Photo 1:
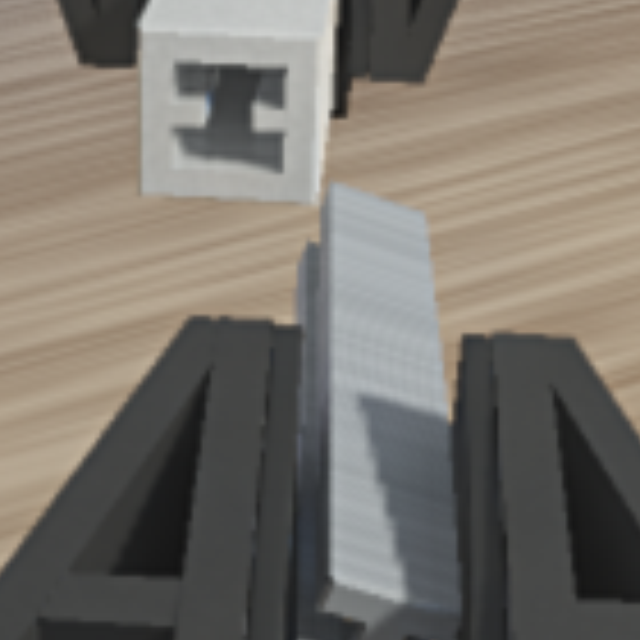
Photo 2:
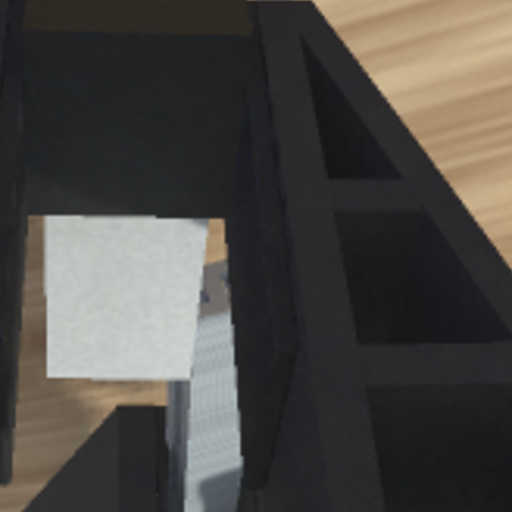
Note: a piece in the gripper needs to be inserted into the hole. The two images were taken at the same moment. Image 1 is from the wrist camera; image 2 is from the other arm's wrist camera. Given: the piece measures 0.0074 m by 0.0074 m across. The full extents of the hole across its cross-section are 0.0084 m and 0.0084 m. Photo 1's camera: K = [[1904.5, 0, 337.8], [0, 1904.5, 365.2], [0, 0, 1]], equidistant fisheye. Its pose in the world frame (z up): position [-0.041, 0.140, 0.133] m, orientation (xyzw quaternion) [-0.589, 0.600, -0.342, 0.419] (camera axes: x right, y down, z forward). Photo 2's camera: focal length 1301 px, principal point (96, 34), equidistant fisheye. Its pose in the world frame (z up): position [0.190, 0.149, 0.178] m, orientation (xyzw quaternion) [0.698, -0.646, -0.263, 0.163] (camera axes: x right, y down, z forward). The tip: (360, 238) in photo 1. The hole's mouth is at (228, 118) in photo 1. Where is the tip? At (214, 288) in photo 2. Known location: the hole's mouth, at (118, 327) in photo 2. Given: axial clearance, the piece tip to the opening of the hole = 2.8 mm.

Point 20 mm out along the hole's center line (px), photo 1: (199, 222)
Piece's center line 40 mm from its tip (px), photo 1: (370, 530)
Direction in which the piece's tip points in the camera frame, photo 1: [0.00, -0.46, 0.89]
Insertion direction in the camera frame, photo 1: [0.04, -0.46, 0.89]
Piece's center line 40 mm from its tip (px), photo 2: (201, 488)
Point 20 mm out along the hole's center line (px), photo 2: (112, 440)
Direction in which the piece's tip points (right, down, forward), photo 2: [-0.02, -0.79, -0.61]
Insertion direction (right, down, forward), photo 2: [0.02, -0.79, -0.61]
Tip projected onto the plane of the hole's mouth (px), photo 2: (217, 270)
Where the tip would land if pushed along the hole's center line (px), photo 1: (361, 223)
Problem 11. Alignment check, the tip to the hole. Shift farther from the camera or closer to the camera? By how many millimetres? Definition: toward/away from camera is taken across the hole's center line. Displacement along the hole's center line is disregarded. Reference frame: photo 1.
Closer, 7 mm
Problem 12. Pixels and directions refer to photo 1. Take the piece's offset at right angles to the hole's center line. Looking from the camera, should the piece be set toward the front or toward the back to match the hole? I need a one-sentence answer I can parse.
It should be set toward the front.
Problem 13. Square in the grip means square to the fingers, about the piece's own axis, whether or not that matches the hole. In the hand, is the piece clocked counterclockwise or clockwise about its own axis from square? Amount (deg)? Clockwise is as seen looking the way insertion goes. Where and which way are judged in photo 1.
Clockwise, 17°
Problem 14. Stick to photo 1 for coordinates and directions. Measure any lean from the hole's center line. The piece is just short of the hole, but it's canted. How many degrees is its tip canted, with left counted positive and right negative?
+3°
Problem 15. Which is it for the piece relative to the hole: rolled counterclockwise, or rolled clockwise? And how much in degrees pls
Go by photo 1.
Clockwise, 18°
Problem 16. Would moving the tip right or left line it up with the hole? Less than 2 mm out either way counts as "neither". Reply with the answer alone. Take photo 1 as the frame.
Left
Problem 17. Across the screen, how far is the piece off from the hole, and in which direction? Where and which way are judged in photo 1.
11 mm to the right
